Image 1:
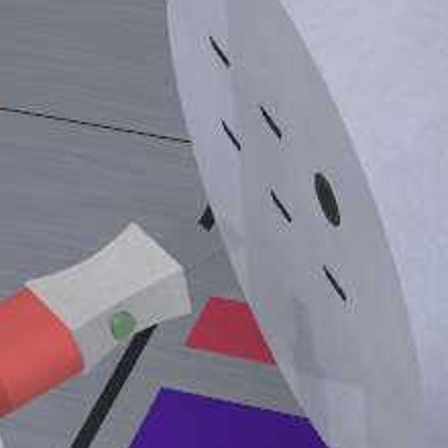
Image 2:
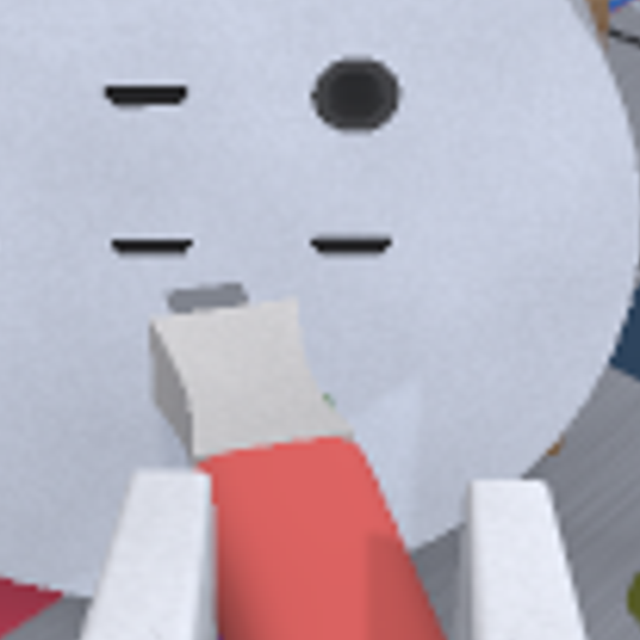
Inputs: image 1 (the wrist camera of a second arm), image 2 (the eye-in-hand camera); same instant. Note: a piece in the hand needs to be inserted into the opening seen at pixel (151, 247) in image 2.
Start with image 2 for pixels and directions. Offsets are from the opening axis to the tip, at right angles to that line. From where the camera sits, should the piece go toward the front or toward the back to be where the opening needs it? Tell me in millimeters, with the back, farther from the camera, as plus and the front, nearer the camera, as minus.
+3.6 mm

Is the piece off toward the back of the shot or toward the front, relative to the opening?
Toward the front

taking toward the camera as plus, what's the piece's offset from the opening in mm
+3.6 mm

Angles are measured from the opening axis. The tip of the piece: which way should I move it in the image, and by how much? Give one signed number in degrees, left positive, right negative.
-12.5°

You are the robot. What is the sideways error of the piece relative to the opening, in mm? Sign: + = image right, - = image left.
+4.4 mm

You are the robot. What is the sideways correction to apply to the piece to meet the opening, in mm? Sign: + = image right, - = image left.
-4.4 mm
